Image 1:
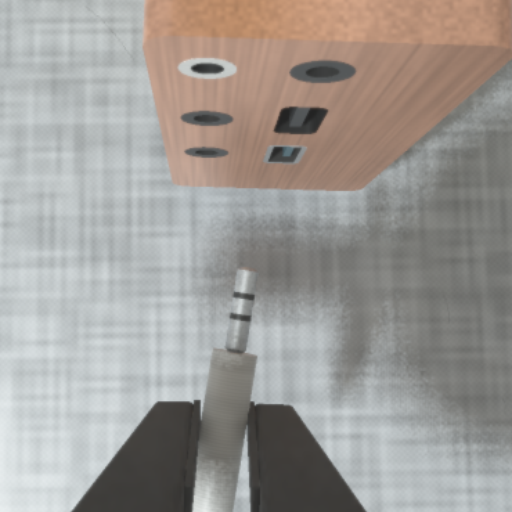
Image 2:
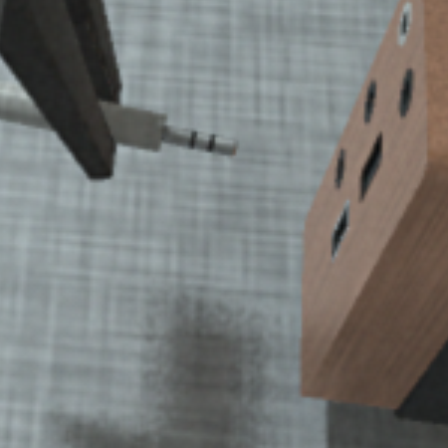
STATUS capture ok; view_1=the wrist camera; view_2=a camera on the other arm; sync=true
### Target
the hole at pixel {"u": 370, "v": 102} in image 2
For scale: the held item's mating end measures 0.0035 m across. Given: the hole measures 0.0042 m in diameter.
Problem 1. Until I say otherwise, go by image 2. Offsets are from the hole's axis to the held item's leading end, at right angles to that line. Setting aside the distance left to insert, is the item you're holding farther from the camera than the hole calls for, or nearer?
Farther
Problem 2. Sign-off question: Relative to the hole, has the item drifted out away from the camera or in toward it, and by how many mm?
Out away from the camera, 2.7 mm
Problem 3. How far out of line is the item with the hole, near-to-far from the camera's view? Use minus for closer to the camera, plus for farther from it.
+2.7 mm
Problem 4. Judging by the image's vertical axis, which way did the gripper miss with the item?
Down
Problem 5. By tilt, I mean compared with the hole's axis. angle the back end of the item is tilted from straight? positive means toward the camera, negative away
-6°
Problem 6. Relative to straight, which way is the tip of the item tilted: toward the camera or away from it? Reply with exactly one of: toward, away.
toward
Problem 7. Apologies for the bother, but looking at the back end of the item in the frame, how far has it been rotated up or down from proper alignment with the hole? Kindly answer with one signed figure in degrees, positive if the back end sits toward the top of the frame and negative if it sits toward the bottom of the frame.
+5°
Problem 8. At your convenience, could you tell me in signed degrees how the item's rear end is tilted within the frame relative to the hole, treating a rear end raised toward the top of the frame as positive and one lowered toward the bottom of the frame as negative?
+5°
